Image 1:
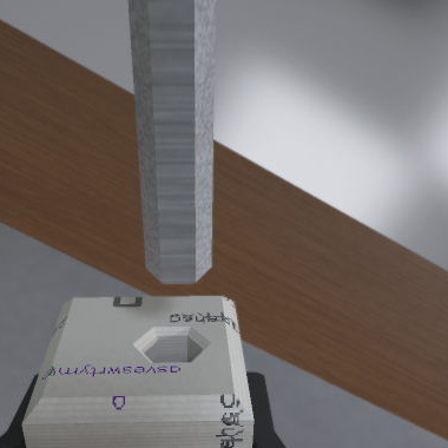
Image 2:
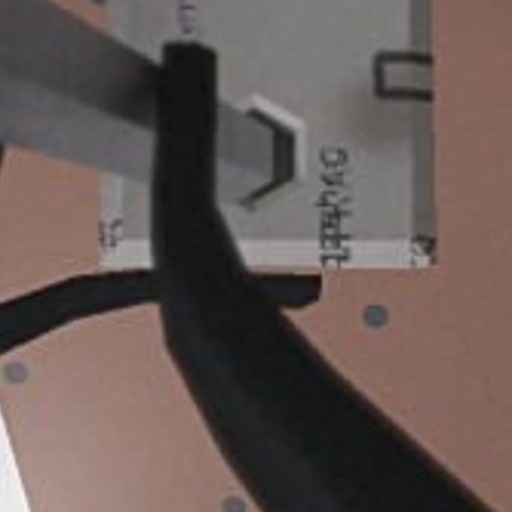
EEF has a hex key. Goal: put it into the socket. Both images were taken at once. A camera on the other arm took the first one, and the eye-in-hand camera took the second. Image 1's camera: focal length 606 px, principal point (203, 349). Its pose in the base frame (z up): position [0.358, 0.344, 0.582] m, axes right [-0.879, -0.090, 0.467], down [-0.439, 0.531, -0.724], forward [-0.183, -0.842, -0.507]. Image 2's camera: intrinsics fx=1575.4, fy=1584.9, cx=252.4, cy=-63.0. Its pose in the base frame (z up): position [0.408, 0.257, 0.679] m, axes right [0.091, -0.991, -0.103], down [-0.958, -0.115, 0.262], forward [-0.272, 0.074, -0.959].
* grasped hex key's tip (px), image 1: (178, 270)
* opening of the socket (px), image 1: (171, 343)
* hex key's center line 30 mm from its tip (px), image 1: (172, 31)
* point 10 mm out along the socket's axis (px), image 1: (170, 284)
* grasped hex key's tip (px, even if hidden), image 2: (231, 155)
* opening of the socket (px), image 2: (254, 152)
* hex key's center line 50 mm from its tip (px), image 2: (68, 86)
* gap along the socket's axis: 12.8 mm
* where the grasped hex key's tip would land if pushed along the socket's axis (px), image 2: (239, 166)
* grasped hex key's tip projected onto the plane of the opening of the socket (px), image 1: (180, 348)
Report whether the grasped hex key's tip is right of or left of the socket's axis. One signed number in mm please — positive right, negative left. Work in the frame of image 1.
1.3
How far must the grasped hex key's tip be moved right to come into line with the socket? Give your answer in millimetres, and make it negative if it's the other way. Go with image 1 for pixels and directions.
-1.3
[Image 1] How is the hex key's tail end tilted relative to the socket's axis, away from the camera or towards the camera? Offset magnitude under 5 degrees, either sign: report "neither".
towards
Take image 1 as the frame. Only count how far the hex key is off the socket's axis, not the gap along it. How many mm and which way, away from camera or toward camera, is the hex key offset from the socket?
1.5 mm toward the camera.
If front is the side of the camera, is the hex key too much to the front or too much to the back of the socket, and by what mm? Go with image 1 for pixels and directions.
Too much to the front, 1.5 mm.
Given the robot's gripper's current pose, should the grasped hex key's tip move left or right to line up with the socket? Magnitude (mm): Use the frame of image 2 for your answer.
right, 1.4 mm
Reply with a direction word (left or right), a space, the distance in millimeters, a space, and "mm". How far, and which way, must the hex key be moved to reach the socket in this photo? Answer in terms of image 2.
right 1.4 mm
